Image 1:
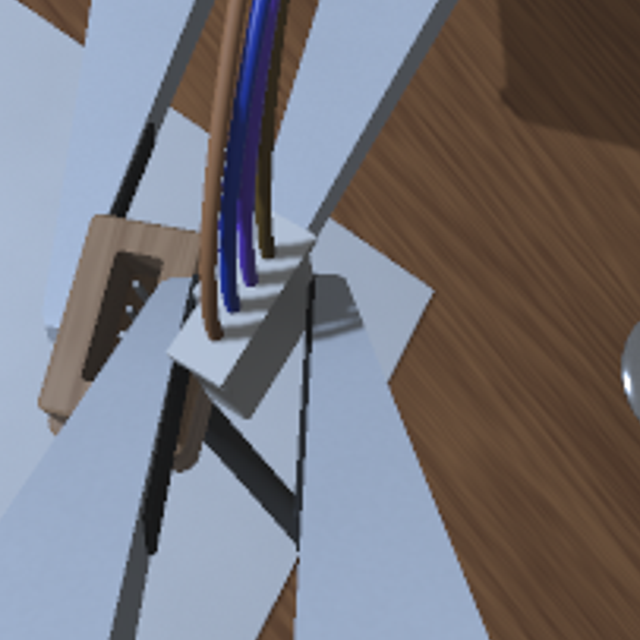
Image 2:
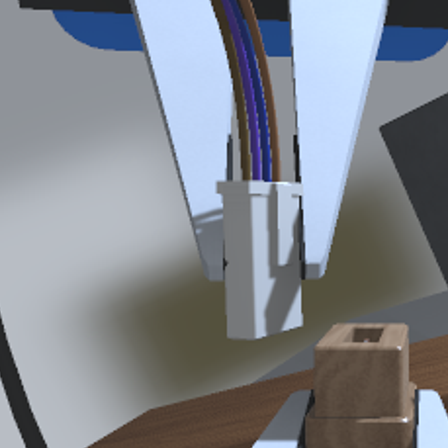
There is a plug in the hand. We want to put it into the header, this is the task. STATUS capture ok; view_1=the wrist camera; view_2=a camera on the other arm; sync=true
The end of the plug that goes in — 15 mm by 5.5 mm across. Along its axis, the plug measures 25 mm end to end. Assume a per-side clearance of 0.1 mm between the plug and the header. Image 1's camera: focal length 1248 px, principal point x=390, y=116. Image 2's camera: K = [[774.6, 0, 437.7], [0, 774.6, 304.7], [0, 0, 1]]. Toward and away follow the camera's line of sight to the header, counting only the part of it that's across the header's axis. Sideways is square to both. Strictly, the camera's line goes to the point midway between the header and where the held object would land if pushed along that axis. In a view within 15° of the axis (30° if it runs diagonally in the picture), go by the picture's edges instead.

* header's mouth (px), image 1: x=123, y=318
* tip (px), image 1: x=264, y=351
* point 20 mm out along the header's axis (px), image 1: x=84, y=269
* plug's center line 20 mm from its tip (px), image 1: x=247, y=306
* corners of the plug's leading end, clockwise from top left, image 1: x=279, y=282, x=320, y=306, x=248, y=422, x=206, y=396
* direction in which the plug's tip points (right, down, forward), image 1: [-0.01, 0.39, 0.92]
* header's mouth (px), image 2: x=364, y=334
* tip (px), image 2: x=266, y=332
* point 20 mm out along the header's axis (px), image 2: x=363, y=213
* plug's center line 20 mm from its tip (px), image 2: x=262, y=212
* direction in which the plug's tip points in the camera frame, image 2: [0.00, 0.99, 0.13]
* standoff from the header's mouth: 0.1 mm
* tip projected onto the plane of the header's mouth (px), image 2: x=266, y=333
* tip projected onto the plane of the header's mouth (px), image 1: x=264, y=351
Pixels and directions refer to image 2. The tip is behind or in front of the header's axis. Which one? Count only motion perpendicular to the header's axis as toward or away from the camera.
behind
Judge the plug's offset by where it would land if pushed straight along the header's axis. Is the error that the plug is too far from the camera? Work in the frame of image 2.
Yes
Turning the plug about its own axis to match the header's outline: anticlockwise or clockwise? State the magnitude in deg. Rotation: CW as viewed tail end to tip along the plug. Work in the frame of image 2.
anticlockwise, 20°
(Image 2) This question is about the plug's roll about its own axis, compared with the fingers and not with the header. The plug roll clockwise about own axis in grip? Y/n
yes
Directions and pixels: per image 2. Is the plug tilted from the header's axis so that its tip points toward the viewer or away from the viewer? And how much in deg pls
0°
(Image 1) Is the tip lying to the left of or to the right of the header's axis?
right
